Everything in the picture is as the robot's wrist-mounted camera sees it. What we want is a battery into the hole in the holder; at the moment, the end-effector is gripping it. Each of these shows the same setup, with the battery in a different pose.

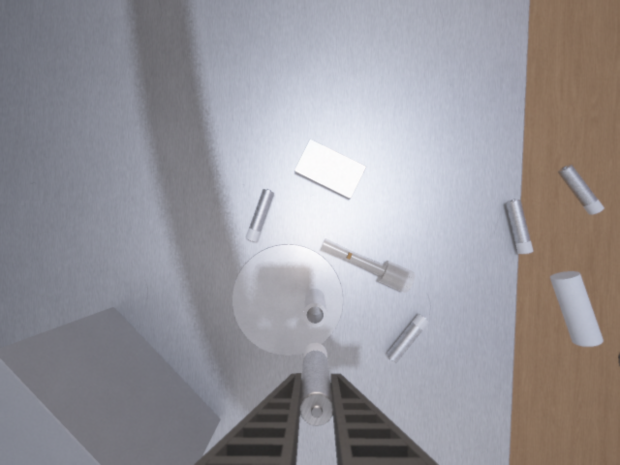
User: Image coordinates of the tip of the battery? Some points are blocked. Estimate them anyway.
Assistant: (315, 353)

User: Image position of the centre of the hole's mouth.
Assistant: (315, 315)

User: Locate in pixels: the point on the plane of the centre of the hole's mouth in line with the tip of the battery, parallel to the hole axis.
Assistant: (314, 314)

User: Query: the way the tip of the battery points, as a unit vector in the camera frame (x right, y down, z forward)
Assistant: [0.01, 0.00, 1.00]

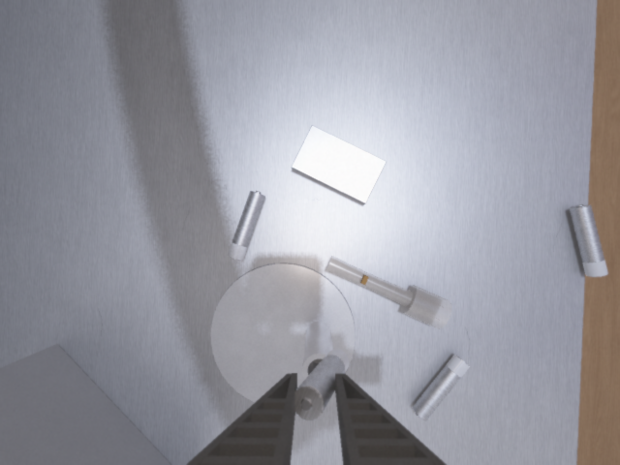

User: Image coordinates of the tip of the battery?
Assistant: (337, 361)

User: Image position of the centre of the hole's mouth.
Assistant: (319, 370)

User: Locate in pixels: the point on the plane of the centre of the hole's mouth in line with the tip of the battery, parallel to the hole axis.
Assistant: (336, 354)

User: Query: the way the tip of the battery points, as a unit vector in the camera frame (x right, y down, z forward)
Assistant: [0.30, 0.10, 0.95]

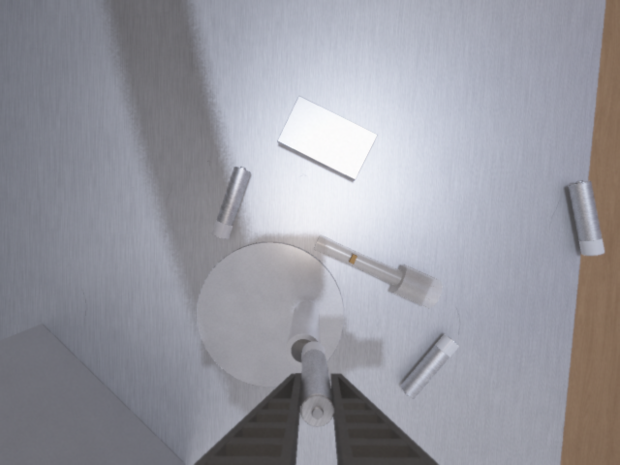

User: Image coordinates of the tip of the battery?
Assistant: (313, 352)

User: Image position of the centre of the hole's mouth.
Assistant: (303, 350)

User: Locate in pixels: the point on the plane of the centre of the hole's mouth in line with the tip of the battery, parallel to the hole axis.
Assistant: (313, 350)

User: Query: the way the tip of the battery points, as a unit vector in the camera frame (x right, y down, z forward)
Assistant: [-0.02, -0.02, 1.00]

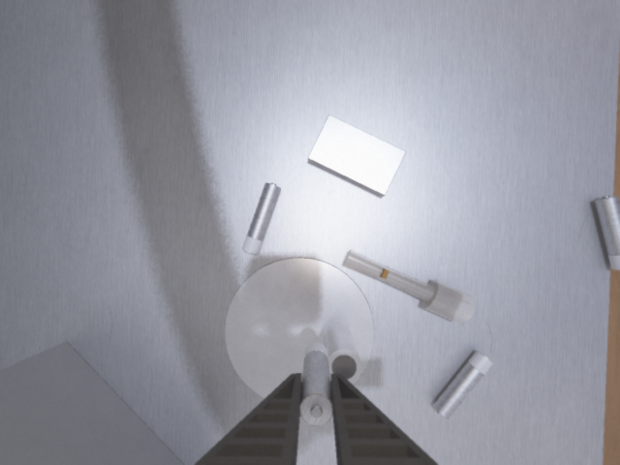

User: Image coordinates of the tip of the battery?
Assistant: (316, 353)

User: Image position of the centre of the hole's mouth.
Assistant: (344, 367)

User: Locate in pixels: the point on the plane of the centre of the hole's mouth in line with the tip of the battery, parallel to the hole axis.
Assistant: (316, 353)

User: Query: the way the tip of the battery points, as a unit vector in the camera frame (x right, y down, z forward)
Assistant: [0.02, 0.00, 1.00]

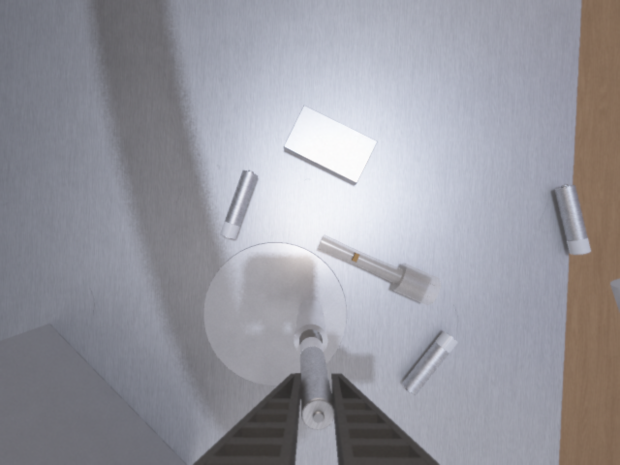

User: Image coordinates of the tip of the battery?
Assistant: (311, 347)

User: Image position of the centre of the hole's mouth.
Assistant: (310, 340)

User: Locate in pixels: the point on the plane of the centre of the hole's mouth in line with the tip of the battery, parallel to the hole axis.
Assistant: (311, 340)

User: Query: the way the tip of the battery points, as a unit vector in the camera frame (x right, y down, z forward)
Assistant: [-0.05, -0.10, 0.99]

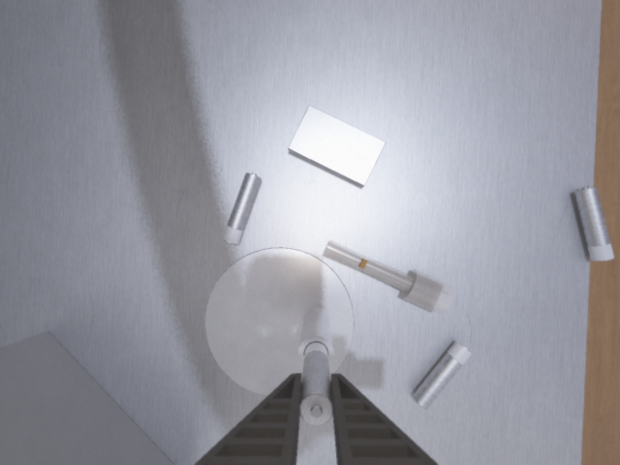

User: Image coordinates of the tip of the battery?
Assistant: (316, 353)

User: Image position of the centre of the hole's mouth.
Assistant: (316, 353)

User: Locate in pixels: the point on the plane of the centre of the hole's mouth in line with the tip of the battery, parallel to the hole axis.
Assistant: (316, 353)

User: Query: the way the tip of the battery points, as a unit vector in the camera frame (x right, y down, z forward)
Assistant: [0.02, 0.00, 1.00]
